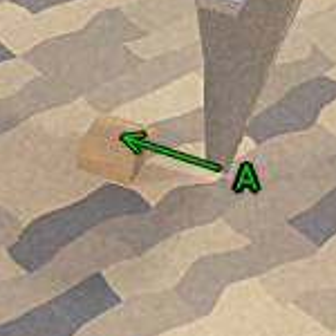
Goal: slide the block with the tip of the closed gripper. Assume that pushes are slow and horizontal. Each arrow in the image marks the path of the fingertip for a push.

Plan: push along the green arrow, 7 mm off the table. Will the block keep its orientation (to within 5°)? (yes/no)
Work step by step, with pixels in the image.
The push goes from [217, 168] to [123, 137].
In the image, it goes mostly left.
The center of mass is at [115, 148].
The push's line passes above the center of mass.
Pushing left, above the center of mass, turns it counterclockwise.
Answer: no
